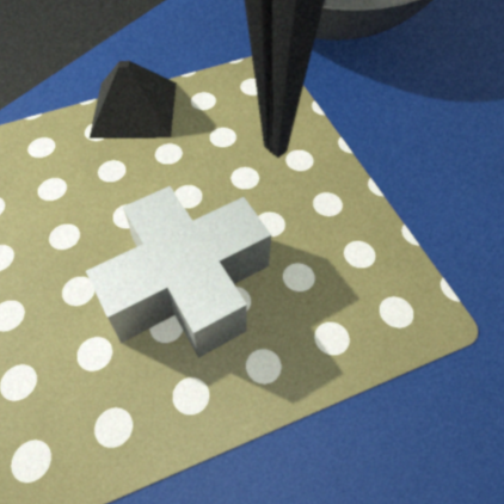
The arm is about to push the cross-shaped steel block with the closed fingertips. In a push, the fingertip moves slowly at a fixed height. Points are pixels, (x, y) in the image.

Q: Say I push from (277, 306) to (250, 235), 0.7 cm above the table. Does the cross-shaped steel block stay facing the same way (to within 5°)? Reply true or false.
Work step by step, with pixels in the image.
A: In the image, it goes mostly up.
The center of mass is at (183, 268). Projected to the push's height, it's at (185, 277).
The push's line passes right of the center of mass.
Pushing up, right of the center of mass, turns it counterclockwise.
Answer: false
